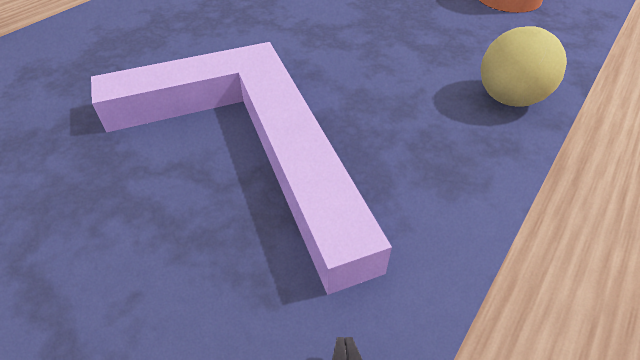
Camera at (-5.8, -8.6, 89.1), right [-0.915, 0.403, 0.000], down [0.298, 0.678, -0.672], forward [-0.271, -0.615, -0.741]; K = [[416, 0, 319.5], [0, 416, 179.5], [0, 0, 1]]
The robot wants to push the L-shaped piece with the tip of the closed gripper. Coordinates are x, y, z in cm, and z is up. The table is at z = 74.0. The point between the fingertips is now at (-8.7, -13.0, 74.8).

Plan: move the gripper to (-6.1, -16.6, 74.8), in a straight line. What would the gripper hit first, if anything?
Nothing

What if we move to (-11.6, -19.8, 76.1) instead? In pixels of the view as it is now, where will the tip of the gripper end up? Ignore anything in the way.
(338, 165)

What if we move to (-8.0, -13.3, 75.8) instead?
(323, 336)

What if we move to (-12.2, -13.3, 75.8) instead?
(433, 288)
